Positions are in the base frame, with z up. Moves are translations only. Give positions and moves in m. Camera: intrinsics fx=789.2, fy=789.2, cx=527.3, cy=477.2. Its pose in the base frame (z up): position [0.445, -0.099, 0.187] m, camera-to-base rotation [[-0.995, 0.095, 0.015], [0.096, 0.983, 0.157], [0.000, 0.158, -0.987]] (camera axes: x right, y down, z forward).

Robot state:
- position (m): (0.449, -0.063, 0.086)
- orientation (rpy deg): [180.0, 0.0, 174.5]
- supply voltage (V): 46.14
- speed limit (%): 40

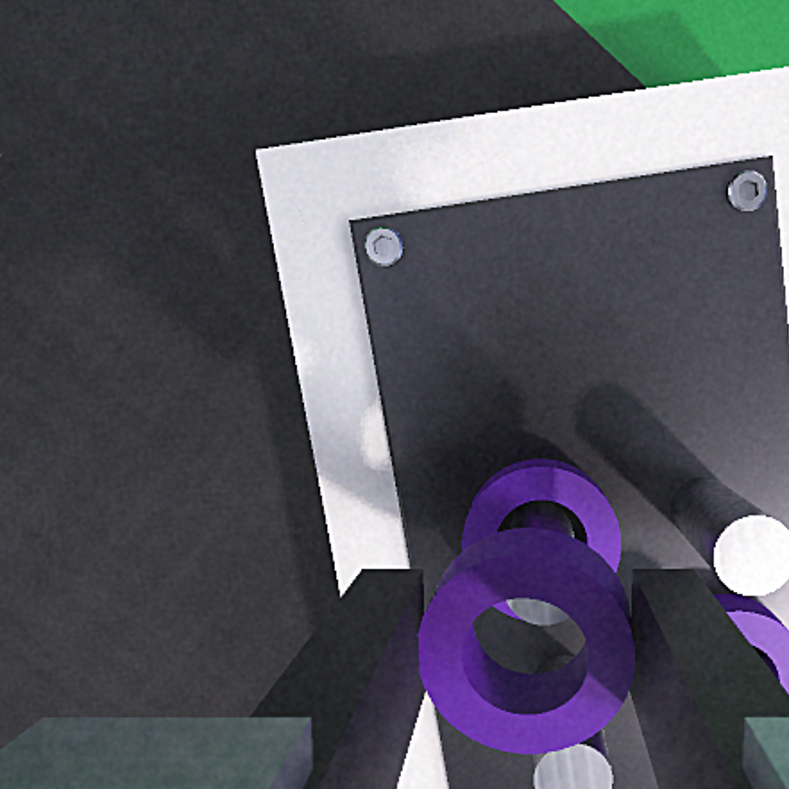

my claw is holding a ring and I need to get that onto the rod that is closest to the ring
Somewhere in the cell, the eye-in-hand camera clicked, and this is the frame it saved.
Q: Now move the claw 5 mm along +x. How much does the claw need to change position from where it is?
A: (0.005, 0.000, 0.000)
